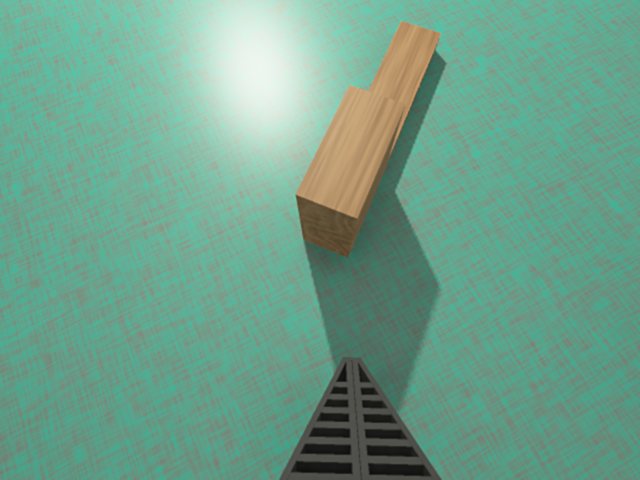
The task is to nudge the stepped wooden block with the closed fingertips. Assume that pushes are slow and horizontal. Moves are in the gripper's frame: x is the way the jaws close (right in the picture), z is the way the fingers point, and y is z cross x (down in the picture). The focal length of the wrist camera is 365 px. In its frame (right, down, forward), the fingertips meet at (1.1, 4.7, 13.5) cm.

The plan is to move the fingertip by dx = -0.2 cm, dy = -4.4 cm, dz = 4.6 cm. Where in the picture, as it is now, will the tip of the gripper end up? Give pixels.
(345, 208)

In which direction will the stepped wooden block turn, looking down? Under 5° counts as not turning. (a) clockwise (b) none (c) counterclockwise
b
